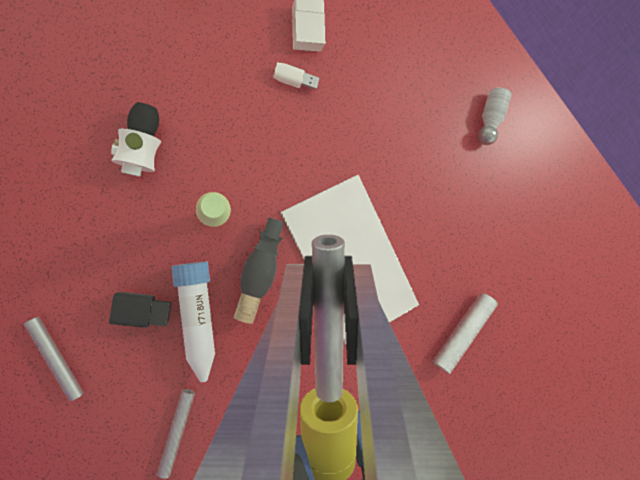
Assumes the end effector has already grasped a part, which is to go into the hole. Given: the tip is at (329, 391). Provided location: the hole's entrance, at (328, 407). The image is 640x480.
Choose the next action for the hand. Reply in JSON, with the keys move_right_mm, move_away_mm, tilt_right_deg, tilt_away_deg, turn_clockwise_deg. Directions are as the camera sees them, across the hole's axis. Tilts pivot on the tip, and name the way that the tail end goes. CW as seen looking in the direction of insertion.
{"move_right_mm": -0.1, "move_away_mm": 0.1, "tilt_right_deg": 0, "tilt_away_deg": 0, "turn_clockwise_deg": 0}
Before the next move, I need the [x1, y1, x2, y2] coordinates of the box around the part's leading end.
[315, 381, 342, 402]
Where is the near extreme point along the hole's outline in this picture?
(328, 419)
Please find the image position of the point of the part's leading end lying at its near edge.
(329, 402)
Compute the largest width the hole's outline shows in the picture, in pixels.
29 px
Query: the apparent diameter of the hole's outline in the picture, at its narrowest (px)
24 px
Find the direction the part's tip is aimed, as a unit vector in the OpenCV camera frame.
[0.02, 0.88, 0.47]
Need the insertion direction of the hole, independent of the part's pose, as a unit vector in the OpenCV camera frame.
[0.01, 0.88, 0.47]
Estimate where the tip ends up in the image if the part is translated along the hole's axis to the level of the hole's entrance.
(329, 407)
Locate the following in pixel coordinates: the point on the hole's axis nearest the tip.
(328, 391)
